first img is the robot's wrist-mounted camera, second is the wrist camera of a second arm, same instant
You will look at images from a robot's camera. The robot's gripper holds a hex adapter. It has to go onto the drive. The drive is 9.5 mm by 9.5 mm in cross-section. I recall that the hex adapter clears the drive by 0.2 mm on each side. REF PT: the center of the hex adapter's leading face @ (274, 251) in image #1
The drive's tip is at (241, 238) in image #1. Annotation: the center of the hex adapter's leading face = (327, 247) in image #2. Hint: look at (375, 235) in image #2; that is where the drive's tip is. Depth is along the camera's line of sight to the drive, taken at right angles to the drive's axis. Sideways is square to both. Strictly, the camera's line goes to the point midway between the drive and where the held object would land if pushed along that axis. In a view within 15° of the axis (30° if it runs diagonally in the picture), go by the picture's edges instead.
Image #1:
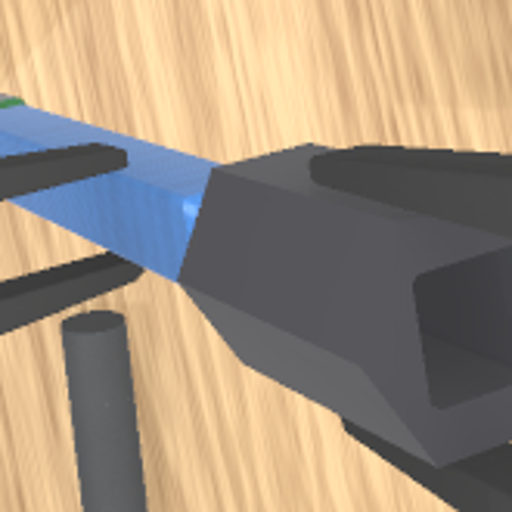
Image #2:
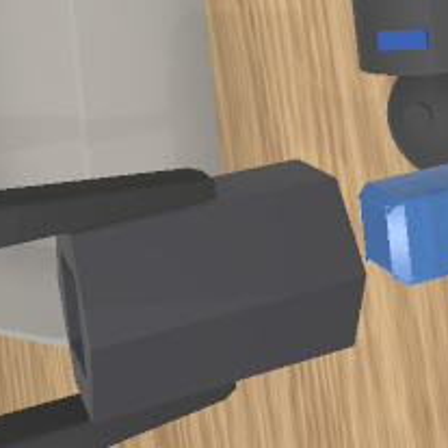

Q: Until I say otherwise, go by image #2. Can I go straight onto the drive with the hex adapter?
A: Yes. It's lined up and straight, so push it straight on.
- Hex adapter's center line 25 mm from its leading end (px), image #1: (456, 318)
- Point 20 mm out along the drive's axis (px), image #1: (367, 287)
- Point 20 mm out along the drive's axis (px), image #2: (202, 278)
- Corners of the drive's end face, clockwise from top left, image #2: (356, 192), (388, 208), (396, 281), (363, 260)
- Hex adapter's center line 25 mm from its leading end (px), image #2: (96, 306)
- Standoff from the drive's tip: 6 mm
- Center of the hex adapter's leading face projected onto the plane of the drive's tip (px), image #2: (375, 235)
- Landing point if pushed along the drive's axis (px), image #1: (241, 238)
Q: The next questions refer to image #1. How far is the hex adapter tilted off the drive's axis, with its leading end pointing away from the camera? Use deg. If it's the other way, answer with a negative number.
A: 0
